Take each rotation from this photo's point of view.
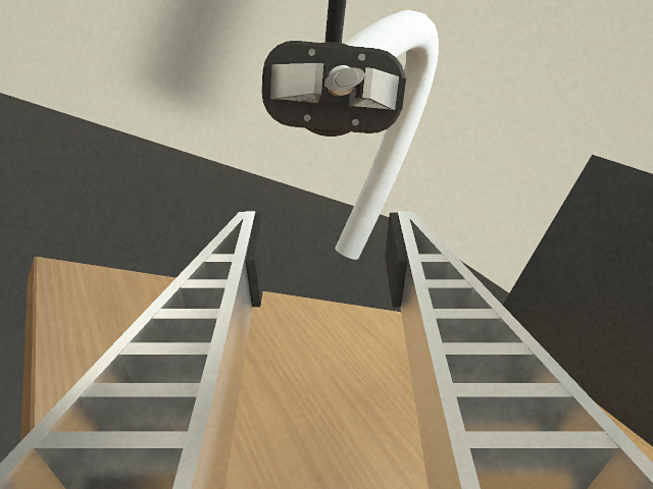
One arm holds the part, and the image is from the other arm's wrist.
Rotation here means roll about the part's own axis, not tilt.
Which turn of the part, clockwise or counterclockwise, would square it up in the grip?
clockwise
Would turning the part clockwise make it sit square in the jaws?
yes
